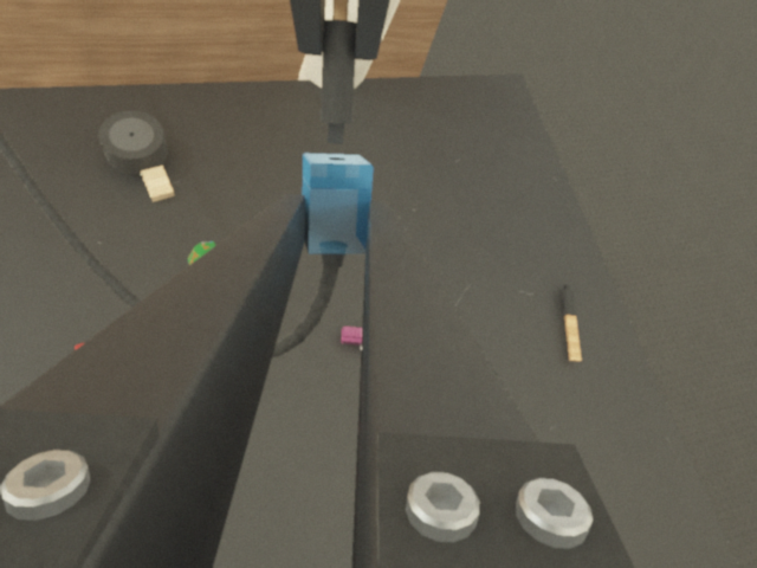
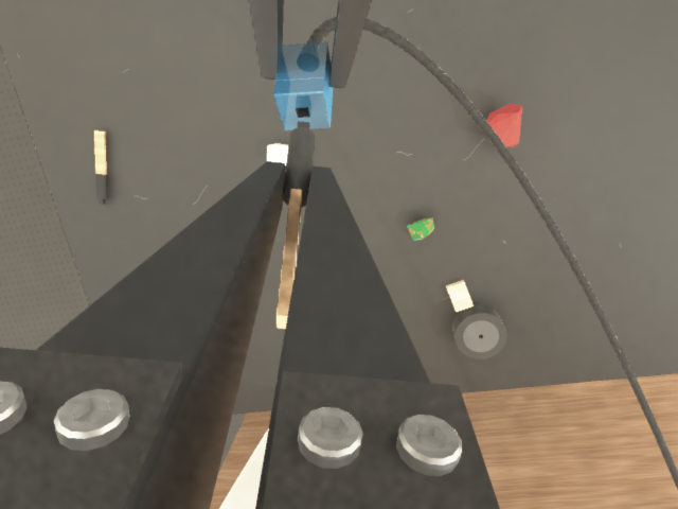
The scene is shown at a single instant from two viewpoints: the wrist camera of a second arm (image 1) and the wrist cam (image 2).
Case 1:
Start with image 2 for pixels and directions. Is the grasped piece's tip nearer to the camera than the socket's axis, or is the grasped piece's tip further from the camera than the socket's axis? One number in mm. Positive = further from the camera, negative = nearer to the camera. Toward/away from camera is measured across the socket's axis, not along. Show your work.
Image 2: tip at [303, 125], socket at [302, 112]
Image 1: tip at [335, 142], socket at [336, 158]
Let g be the gap along the axis, d the offset away from image 2's camera, and s the offset to the right in image 2
s ≈ 0.7 mm
In image 2 it looks 4.1 mm out along the axis: 0.71 g + 0.71 d = 4.1
In image 1 it looks 4.1 mm out along the axis: 0.99 g + 0.15 d + 0.01 s = 4.1
Solving: g = 3.8 mm, d = 1.9 mm
So: 1.9
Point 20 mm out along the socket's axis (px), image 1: [340, 78]
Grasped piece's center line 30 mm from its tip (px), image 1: [340, 17]
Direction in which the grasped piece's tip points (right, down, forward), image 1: [-0.07, 0.93, 0.37]
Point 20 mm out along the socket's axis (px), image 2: [297, 159]
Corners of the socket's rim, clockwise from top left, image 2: [295, 108], [308, 107], [310, 117], [297, 117]
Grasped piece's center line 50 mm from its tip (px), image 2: [289, 259]
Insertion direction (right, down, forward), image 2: [0.04, -0.87, 0.48]
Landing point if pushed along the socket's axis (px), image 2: [304, 117]
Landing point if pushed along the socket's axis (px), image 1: [334, 157]

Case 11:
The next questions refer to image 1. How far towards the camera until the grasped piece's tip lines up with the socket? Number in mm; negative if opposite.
2.0
